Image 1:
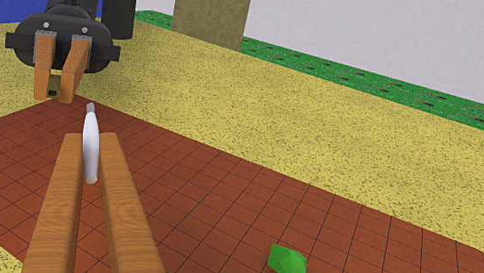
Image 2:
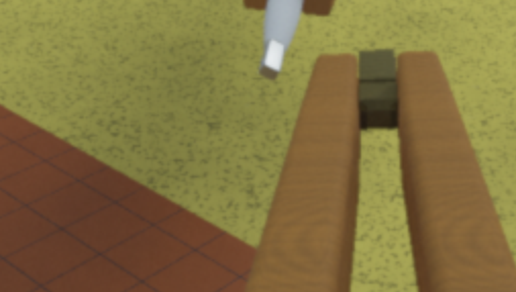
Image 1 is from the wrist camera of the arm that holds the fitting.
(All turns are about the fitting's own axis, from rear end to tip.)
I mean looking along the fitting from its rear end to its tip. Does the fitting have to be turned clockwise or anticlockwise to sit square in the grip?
clockwise
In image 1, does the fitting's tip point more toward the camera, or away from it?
away
